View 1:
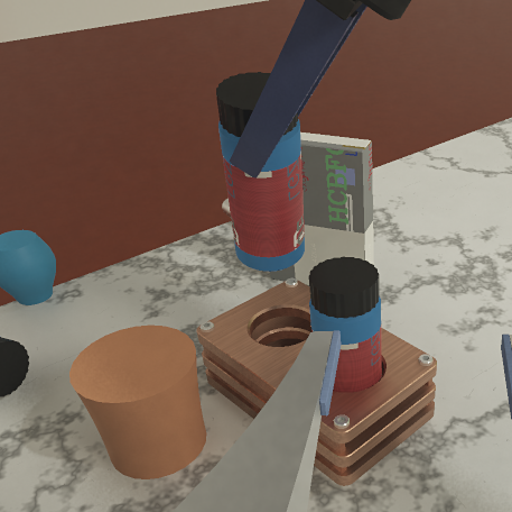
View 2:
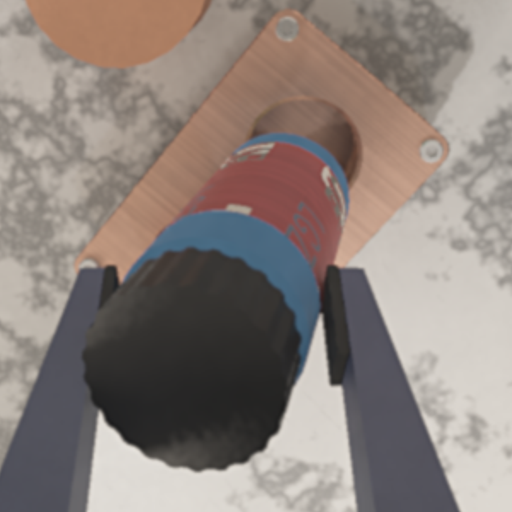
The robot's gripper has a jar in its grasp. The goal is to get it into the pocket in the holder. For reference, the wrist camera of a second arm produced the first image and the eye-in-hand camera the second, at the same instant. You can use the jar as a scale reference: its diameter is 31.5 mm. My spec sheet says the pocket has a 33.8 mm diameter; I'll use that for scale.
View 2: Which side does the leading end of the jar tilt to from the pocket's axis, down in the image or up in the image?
Up

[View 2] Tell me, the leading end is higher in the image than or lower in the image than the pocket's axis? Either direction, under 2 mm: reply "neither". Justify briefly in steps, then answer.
Leading end at (284, 194), pocket at (302, 155)
Gap along the axis ≈ 46.2 mm
Pushed straight in, it lands at (286, 154)
Its miss has a component of 0.6 px up in the image
Scale that way ≈ 3.22 px/mm
Offset = 0.6 / 3.22 = 0.2 mm
=> neither

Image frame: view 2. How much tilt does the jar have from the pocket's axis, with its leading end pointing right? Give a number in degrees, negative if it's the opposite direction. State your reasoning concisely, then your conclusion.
Leading end at (284, 194)
50 mm back along its center line: (233, 286)
If it were straight, that would be at (279, 270)
The difference has a component of 46.2 px left
At about 5.74 px/mm, that's 46.2 / 5.74 = 8.0 mm
Its back end leans asin(8.0 / 50) = 9° that way, so its leading end points right
=> 9

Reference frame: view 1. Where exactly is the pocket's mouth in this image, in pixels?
(282, 324)

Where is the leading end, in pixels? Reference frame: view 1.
(270, 251)

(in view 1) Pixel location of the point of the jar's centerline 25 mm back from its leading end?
(266, 207)

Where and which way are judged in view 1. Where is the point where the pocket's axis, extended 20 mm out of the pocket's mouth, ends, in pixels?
(278, 292)

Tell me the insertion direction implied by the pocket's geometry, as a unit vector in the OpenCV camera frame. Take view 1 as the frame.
[-0.01, 0.80, 0.60]

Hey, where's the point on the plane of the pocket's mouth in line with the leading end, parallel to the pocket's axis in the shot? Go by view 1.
(280, 330)
